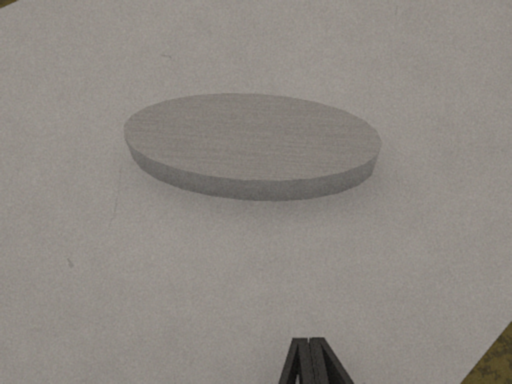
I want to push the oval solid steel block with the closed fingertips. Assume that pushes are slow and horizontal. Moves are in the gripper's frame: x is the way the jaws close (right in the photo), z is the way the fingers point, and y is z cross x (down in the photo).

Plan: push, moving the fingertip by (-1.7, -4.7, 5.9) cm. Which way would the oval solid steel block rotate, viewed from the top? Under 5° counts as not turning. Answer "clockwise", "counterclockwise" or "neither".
neither
